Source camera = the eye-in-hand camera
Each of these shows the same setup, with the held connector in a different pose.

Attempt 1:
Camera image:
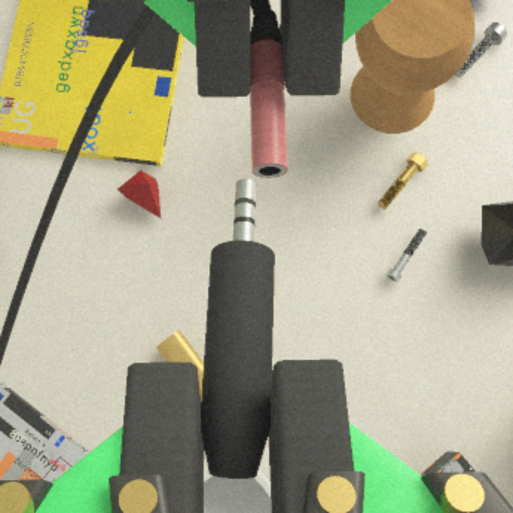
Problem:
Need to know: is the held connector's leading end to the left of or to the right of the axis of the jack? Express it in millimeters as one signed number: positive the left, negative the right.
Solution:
4.2
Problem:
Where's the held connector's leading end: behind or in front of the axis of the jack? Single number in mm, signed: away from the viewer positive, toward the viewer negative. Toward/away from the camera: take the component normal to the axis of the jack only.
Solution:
-6.9
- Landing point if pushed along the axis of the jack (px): [245, 155]
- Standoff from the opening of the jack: 4.9 mm

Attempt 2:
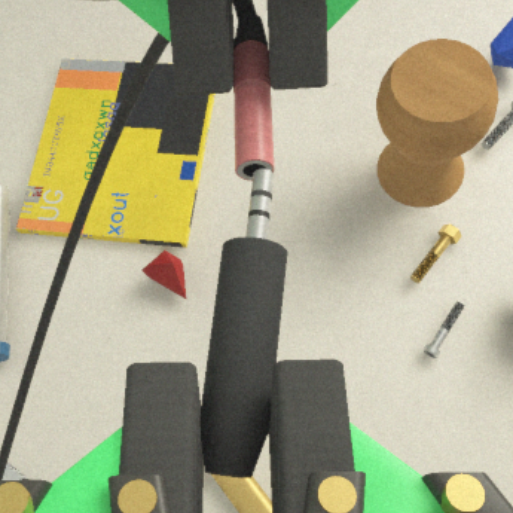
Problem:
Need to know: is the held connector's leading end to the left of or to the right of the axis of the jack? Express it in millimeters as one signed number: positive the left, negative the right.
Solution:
-1.6
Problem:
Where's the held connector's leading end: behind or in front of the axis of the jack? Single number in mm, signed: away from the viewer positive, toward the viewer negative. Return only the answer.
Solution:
0.0
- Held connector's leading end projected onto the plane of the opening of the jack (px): [264, 169]
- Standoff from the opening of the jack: 0.4 mm

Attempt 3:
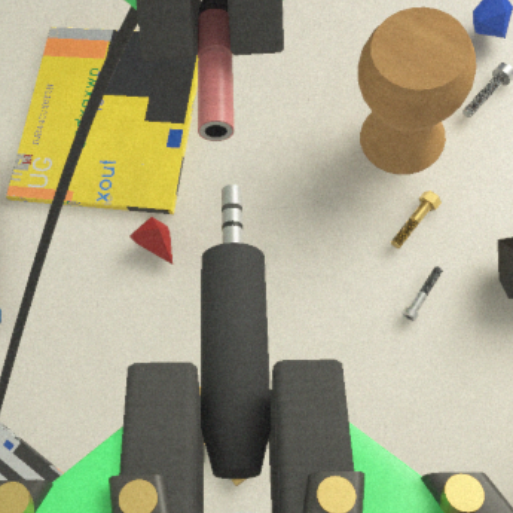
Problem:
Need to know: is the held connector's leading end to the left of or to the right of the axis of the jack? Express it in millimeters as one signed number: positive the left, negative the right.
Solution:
-2.6
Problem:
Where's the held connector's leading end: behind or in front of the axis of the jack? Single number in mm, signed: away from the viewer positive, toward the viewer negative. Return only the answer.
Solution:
0.5
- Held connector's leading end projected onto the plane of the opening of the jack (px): [230, 132]
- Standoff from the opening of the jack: 11.3 mm

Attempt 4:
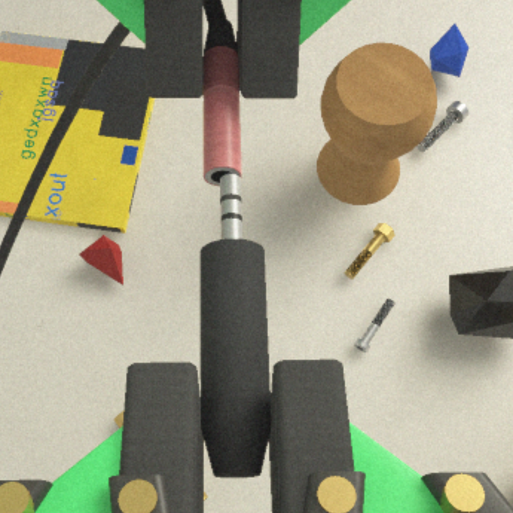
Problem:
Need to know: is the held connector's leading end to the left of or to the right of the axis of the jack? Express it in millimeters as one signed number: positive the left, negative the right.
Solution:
-1.3
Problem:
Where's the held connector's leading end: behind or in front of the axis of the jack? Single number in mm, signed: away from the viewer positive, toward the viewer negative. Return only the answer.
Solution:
-0.2
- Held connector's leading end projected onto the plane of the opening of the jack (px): [230, 176]
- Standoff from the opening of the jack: 0.2 mm
